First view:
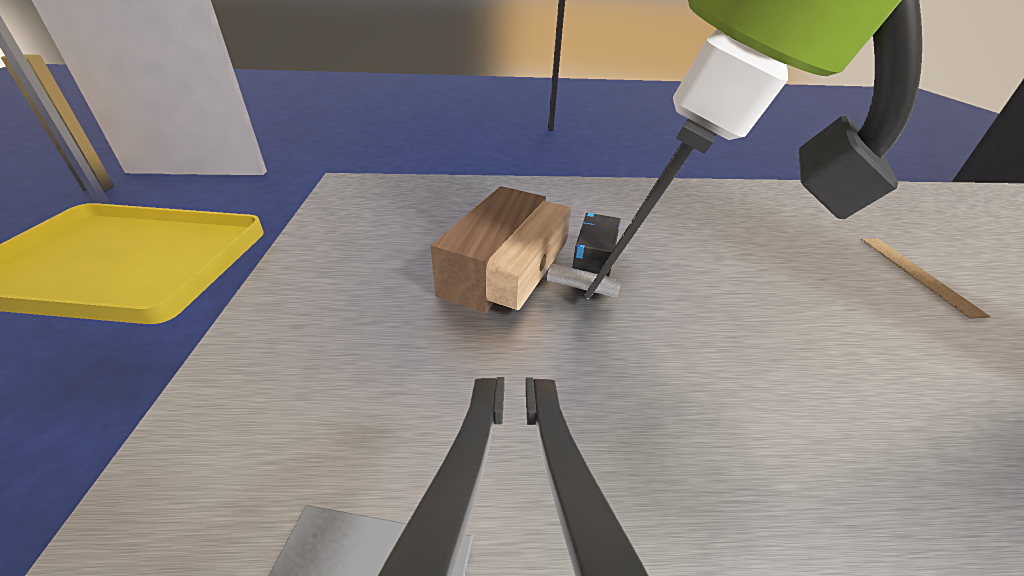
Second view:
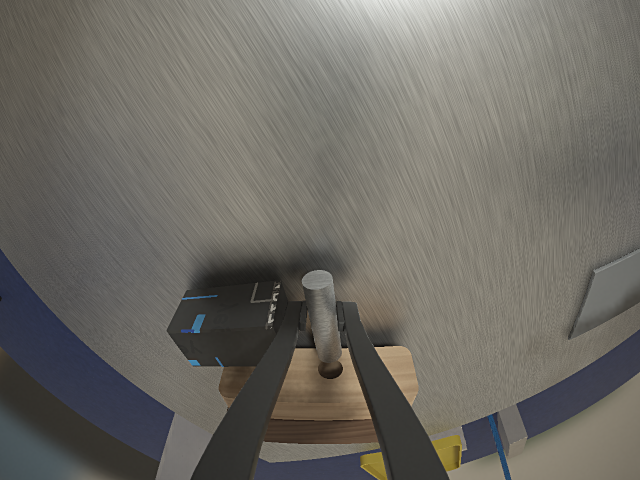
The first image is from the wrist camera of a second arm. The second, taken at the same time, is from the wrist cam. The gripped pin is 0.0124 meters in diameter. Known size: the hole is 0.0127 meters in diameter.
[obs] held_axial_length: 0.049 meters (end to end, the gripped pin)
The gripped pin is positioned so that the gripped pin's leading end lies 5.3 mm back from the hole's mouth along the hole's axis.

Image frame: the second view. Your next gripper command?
Tilt the gripped pin's rear end 5.5° right, pivoting on its leading end. Move the gripped pin 0.006 m to the near side. Then push it straight in.
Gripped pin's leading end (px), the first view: (549, 272)
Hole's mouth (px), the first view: (542, 262)
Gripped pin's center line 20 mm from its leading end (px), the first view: (577, 278)
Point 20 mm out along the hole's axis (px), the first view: (570, 270)
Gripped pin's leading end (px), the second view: (329, 353)
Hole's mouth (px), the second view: (330, 368)
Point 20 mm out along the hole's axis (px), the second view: (330, 345)
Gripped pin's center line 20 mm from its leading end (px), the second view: (325, 327)
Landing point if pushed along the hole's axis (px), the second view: (329, 358)
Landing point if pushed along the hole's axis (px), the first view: (542, 269)

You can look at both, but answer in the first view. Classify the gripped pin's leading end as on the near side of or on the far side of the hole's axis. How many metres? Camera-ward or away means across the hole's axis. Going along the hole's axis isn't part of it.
0.004 m to the far side
